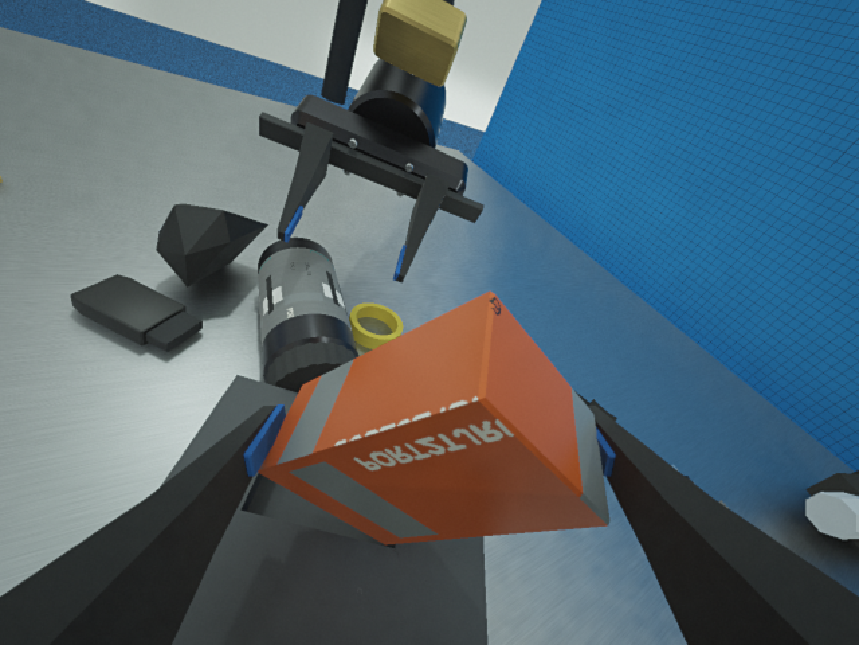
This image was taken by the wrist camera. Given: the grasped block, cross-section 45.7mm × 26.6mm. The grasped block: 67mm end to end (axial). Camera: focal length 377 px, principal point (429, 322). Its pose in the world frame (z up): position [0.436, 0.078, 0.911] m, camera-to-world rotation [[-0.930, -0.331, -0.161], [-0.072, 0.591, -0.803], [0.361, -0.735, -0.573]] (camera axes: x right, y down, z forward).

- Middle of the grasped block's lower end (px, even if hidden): (342, 465)
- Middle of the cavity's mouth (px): (333, 484)
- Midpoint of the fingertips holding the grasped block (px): (429, 413)
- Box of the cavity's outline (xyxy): [240, 428, 406, 548]
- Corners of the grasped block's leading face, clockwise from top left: (302, 388), (402, 461), (382, 541), (258, 470)
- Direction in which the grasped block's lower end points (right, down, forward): [-0.75, 0.38, 0.54]
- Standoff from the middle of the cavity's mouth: 22.7 mm
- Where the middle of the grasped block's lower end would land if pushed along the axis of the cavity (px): (326, 501)
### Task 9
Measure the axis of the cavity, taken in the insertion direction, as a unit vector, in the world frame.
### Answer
[0.00, 0.00, -1.00]
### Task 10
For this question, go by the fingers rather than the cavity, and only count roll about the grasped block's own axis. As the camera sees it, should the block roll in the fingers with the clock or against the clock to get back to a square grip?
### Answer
against the clock
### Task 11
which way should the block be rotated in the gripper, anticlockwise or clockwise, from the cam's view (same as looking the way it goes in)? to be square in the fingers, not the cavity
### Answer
anticlockwise
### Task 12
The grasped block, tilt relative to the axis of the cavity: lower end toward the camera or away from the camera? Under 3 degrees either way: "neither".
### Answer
Away
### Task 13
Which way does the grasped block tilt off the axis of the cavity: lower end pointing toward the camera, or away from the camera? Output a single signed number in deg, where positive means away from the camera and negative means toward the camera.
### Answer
6.3
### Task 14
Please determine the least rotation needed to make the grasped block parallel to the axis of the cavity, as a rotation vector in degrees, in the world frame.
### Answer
[10, 29, 0]
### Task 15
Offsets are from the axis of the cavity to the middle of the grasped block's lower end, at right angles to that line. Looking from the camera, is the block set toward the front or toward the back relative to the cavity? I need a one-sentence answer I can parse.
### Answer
It is set toward the front.
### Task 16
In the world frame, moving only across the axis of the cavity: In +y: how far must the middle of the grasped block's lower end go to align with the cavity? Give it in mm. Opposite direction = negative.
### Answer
-5.9
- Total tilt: 30.9 degrees
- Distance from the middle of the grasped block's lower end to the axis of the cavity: 6.0 mm
